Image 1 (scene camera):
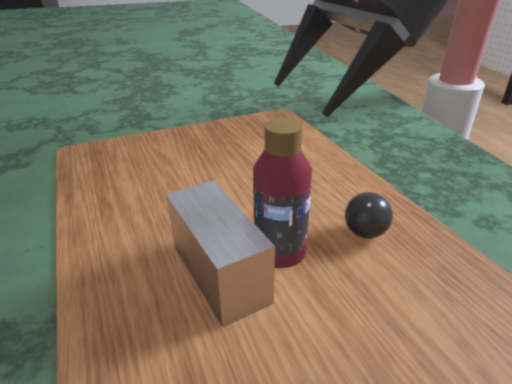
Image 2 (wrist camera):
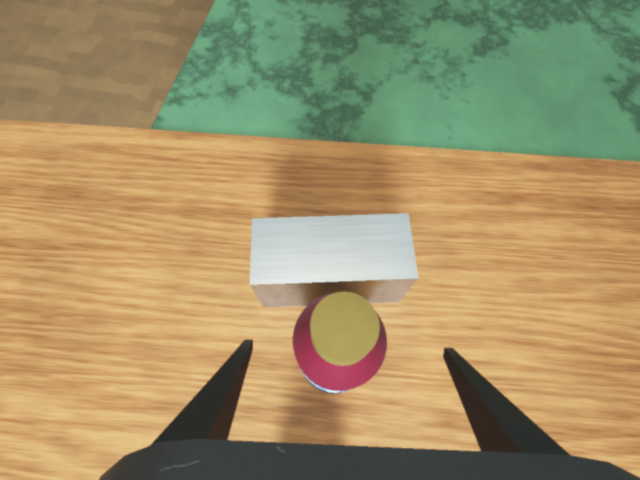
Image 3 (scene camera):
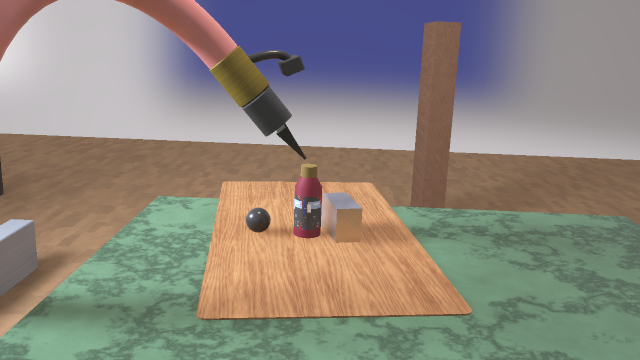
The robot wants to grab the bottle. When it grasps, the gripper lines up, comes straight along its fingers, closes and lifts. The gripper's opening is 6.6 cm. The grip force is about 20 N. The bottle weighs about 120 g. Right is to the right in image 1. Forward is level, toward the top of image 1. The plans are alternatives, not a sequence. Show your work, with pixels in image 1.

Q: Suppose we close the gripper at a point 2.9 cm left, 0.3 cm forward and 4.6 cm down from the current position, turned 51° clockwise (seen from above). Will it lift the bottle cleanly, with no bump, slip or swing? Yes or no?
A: Open fingertips: (238, 173) and (275, 137)
Their height above the table: 9.3 cm
Way in: clear.
The fingers overlap it by 3.8 cm from their tips.
Width at the pads: 2.7 cm
Once gripped, the pads press on it head-on.
Weight: about 120 g
Center of mass: (281, 202)
The pads can hold that.
Answer: Yes

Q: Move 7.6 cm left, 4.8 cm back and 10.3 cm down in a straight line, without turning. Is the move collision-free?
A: Path of the gripper's tip: (297, 99) to (197, 252)
Height above the table: 14.0 cm to 3.7 cm
After 7.9 cm, the body of the gripper hits the bottle at (299, 122).
Answer: No.

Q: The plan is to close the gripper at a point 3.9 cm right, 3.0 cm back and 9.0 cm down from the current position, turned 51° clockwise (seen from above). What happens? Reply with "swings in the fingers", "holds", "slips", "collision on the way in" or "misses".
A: Open fingertips: (333, 248) and (356, 201)
Their height above the table: 5.0 cm
Way in: clear.
Between the pads: nothing. They close 3.9 cm to the side of it.
Answer: misses
